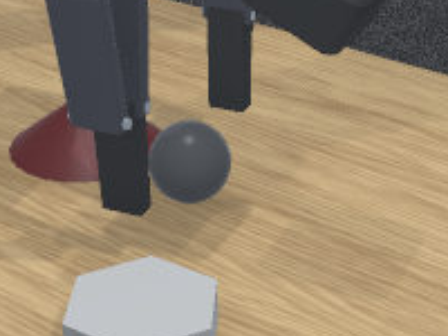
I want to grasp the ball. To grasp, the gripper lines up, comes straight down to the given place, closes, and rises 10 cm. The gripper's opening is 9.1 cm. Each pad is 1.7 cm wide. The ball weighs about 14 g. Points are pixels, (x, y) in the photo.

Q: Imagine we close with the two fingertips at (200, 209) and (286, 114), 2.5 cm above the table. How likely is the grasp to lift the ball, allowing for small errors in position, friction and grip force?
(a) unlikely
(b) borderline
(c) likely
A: a
